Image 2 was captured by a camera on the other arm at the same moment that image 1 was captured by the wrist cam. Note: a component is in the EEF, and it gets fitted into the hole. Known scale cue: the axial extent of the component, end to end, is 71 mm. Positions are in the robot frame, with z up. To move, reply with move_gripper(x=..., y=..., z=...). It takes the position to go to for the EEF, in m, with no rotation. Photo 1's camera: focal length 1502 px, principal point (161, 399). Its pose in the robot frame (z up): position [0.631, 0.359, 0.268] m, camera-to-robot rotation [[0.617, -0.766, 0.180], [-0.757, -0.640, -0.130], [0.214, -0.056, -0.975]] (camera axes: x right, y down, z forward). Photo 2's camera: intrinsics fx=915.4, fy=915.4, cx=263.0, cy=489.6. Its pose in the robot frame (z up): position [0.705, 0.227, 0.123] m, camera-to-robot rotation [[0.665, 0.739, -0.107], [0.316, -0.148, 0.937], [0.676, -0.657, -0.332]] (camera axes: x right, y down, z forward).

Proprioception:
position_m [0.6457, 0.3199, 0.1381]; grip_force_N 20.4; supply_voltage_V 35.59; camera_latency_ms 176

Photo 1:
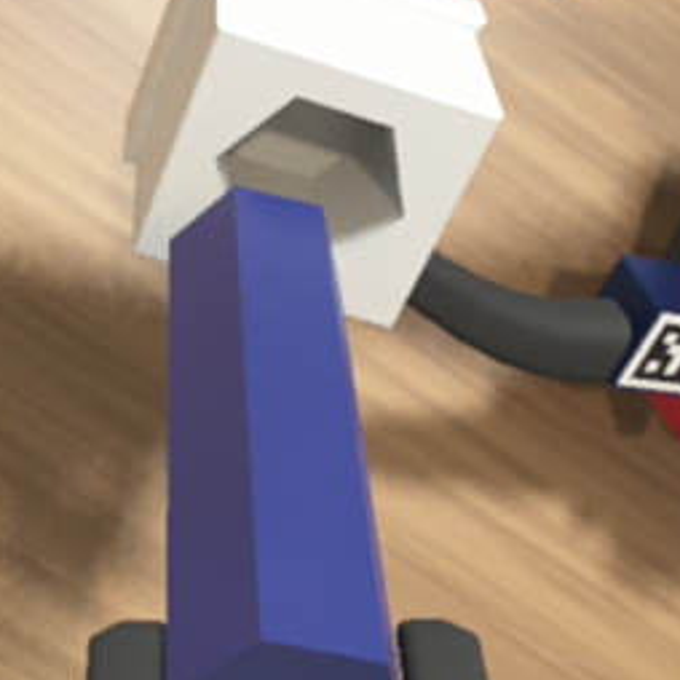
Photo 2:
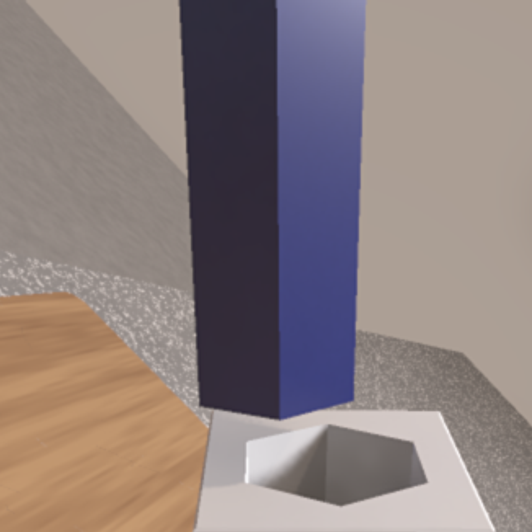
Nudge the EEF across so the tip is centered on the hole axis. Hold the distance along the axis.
move_gripper(x=0.6527, y=0.3179, z=0.1432)

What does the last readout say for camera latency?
176 ms
